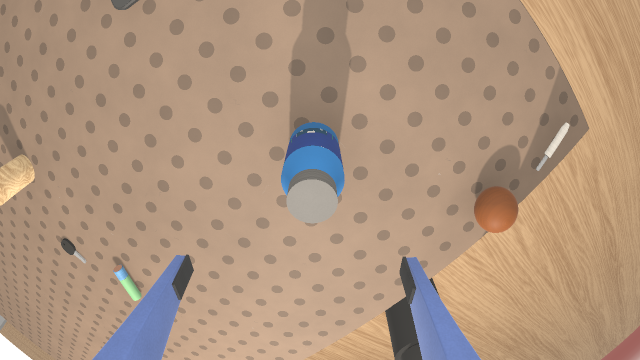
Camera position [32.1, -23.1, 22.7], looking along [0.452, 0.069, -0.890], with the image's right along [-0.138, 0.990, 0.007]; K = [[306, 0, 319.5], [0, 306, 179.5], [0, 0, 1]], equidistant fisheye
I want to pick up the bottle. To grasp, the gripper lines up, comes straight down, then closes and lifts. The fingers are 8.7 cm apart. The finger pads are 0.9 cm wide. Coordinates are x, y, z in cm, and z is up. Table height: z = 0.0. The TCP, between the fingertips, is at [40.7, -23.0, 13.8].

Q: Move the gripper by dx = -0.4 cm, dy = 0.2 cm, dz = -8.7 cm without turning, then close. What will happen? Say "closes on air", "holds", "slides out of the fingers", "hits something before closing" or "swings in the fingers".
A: holds
